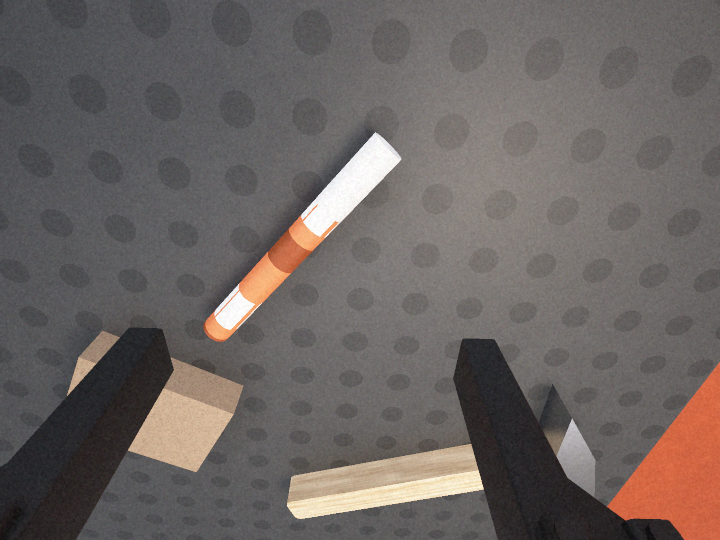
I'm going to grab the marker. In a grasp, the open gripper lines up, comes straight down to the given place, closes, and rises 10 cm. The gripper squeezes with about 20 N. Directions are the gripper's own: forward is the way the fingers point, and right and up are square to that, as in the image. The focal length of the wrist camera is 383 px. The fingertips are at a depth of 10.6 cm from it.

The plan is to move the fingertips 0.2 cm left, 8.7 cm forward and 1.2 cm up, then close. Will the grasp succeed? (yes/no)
no

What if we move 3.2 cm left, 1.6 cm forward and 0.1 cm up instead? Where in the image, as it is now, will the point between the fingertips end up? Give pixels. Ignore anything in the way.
(214, 313)

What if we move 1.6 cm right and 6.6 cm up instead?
(388, 97)

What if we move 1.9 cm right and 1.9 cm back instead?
(388, 414)
